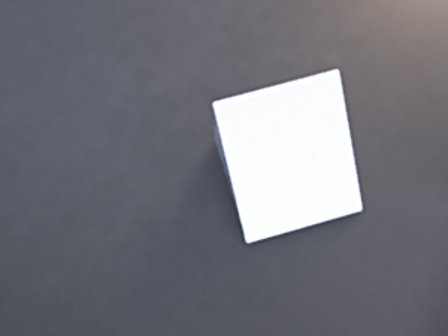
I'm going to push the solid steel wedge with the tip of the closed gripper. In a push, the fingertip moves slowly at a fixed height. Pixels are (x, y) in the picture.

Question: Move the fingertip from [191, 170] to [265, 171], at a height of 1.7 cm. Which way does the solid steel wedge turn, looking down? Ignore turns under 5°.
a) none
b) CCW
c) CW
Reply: b
